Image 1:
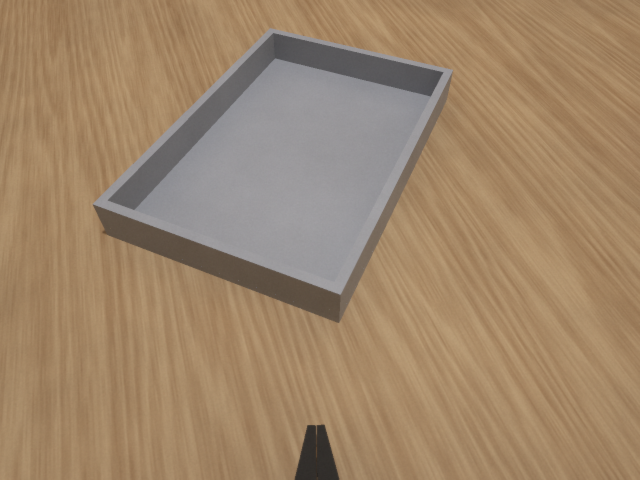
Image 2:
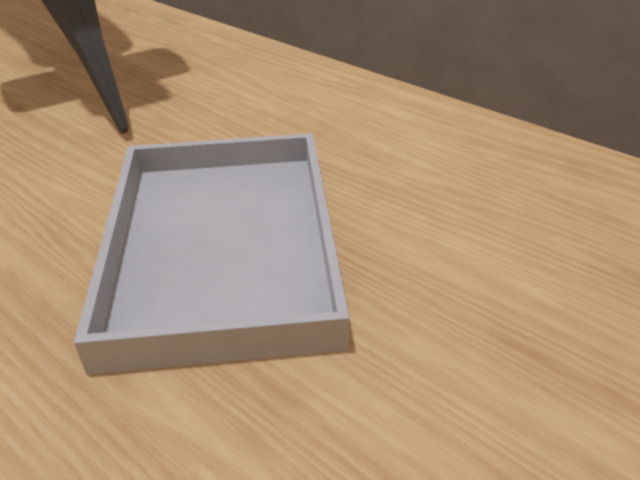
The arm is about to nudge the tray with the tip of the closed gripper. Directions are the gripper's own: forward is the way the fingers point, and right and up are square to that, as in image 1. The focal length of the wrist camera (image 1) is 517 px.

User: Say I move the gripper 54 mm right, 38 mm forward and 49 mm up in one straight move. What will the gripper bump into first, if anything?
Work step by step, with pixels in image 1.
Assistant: Path of the gripper's tip: (316, 437) to (462, 253)
Height above the table: 6 mm to 17 mm
Nothing is in the way.
Answer: Nothing
